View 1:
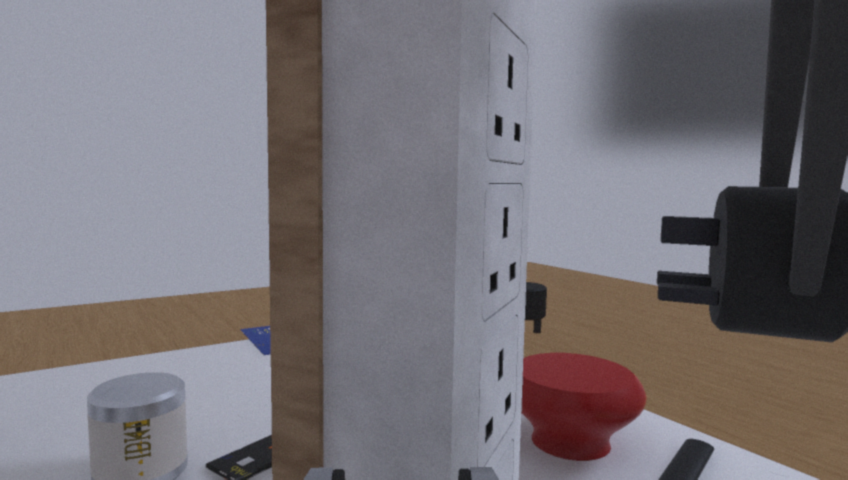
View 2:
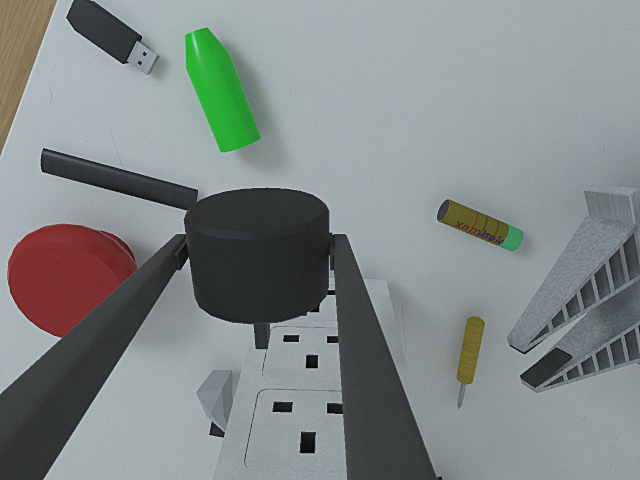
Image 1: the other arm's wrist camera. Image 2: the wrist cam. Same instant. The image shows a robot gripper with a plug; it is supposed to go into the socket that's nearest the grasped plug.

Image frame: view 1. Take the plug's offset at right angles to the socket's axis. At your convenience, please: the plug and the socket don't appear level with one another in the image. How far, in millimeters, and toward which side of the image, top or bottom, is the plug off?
Toward the top, 0.9 mm
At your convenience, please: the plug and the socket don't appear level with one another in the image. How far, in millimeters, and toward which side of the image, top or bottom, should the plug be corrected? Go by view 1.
Toward the bottom, 0.9 mm
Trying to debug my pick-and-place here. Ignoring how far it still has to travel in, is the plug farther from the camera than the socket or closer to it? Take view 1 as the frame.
Farther
